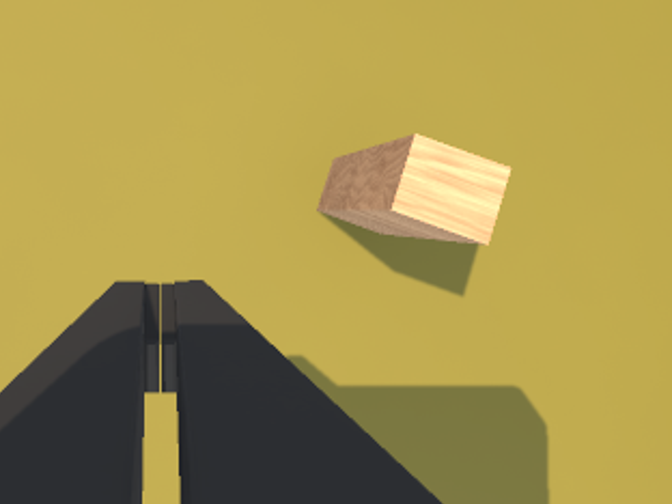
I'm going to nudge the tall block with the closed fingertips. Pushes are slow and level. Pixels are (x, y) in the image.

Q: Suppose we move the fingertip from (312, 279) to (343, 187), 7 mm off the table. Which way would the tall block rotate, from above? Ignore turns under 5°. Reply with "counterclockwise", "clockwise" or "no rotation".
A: clockwise

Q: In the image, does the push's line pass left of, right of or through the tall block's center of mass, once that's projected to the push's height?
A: Left of it

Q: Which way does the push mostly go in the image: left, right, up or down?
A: up
